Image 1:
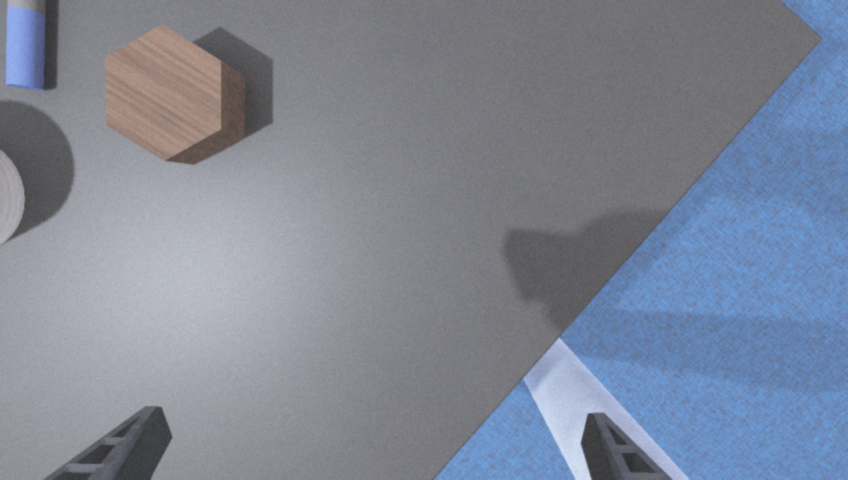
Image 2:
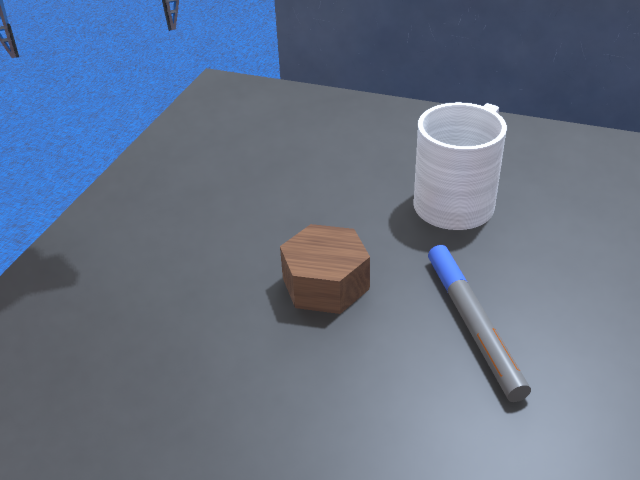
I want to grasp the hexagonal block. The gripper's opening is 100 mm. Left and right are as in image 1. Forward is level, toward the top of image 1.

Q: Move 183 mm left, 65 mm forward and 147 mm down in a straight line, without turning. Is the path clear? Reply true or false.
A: false
